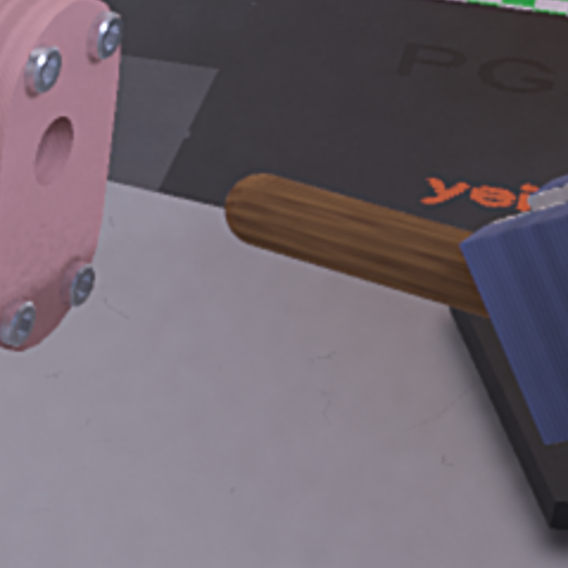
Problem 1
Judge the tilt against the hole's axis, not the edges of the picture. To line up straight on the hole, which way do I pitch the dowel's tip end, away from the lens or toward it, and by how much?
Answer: Toward the lens, 3°
